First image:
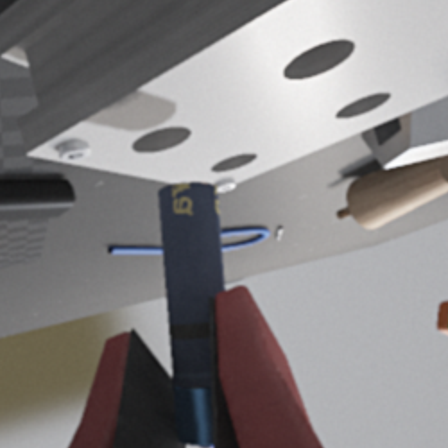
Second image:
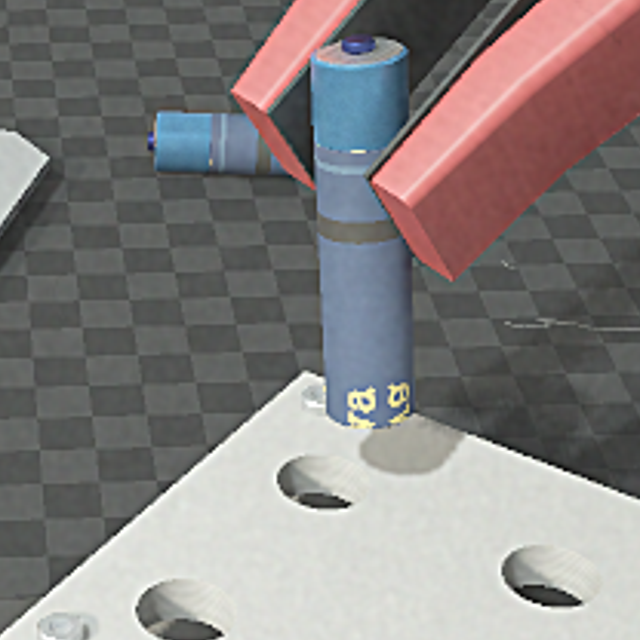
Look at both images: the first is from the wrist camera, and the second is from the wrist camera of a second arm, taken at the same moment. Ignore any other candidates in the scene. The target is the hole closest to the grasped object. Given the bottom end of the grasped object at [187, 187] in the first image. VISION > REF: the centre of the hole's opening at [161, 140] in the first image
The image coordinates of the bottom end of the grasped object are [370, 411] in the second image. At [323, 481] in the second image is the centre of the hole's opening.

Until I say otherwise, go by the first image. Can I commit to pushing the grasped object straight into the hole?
No. Swing the grasped object's back end 11° right and 2° towards the camera, pivoting on its tip. Move the grasped object 2.3 mm left and 4.1 mm away from the camera. Then push it straight in.
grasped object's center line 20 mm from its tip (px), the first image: [196, 301]
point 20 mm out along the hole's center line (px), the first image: [189, 245]
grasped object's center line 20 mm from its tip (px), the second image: [365, 255]
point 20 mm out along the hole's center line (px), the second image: [338, 345]
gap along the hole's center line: 10.8 mm
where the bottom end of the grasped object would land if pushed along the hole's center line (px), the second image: [361, 483]
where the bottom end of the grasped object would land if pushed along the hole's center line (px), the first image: [171, 129]
